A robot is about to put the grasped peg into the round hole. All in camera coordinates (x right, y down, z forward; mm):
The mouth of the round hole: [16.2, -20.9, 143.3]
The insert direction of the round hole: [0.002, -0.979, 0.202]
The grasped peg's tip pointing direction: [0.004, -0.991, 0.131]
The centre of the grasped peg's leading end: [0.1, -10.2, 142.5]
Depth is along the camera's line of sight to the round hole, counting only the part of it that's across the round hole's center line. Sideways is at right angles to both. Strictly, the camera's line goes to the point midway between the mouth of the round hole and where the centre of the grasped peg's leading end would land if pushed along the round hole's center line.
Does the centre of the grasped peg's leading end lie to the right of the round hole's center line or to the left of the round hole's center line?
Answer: Left
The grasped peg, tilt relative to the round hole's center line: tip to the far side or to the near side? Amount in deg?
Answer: Near side, 4 degrees
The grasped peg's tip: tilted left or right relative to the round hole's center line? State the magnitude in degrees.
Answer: 0 degrees
